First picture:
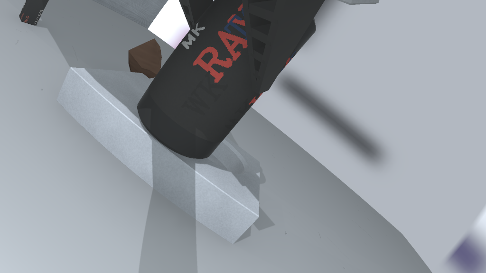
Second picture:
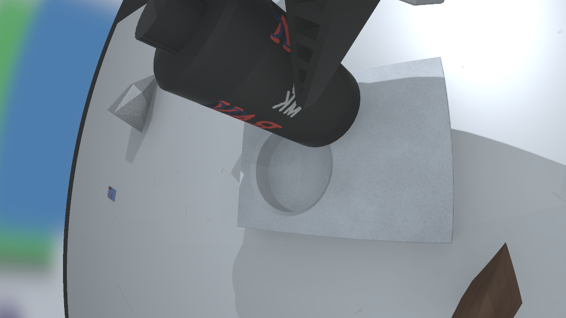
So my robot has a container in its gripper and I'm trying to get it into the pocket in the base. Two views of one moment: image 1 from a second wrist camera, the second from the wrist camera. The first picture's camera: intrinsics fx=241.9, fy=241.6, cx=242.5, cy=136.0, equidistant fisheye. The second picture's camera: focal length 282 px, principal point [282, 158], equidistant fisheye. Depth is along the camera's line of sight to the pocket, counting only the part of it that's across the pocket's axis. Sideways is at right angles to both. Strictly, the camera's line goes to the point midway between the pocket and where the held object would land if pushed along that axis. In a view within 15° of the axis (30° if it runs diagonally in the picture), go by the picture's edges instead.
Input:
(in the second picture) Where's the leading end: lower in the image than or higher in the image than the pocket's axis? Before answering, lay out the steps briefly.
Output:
Leading end at [321, 105], pocket at [287, 166]
Gap along the axis ≈ 2.3 mm
Pushed straight in, it lands at [323, 107]
Its miss has a component of 69.1 px up in the image
Scale that way ≈ 2.0 px/mm
Offset = 69.1 / 2.0 = 34.6 mm
=> Higher

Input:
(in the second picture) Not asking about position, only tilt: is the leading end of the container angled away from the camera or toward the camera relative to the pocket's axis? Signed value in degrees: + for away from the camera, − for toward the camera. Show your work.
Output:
If it were straight, the container would be seen about 34° from end-on
It's seen about 38° from end-on
Its rear end leans 38 - 34 = 4° away from the camera, so its leading end points toward the camera
=> -4

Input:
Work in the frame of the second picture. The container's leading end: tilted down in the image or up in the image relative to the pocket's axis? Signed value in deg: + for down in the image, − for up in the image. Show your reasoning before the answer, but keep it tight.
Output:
Leading end at [321, 105]
50 mm back along its center line: [249, 60]
If it were straight, that would be at [254, 62]
The difference has a component of 1.1 px up in the image
At about 2.74 px/mm, that's 1.1 / 2.74 = 0.4 mm
Its rear end leans asin(0.4 / 50) = 0° that way
=> 0

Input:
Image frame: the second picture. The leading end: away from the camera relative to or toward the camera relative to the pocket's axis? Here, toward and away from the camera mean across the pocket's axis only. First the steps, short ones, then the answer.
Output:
The second picture: leading end at [321, 105], pocket at [287, 166]
The first picture: leading end at [173, 130], pocket at [214, 145]
Let g be the gap along the axis, d the offset away from the second picture's camera, and s the offset downward in the second picture
s ≈ -34.6 mm
In the second picture it looks -8.9 mm out along the axis: 0.58 g + 0.8 d + 0.17 s = -8.9
In the first picture it looks -6.1 mm out along the axis: 0.96 g - 0.13 d + 0.26 s = -6.1
Solving: g = 2.3 mm, d = -5.4 mm
=> Toward

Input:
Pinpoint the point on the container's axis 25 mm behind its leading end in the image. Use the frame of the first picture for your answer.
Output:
[204, 88]

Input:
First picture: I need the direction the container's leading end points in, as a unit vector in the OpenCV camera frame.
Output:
[-0.63, 0.74, 0.23]

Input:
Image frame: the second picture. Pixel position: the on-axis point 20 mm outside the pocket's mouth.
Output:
[263, 160]

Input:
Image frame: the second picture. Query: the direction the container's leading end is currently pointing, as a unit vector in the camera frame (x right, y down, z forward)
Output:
[0.61, 0.19, 0.77]

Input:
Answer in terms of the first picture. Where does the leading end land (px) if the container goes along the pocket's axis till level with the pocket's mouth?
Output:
[171, 133]

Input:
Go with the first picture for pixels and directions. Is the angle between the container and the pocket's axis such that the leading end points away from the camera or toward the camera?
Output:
Away

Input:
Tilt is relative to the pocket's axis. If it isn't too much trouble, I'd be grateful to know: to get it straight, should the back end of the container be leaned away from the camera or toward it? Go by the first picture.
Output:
Away

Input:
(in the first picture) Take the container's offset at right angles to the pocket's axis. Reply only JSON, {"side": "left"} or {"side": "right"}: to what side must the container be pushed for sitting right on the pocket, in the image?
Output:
{"side": "right"}

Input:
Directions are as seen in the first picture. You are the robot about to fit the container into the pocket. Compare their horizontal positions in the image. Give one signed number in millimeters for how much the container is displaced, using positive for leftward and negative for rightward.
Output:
+22.6 mm
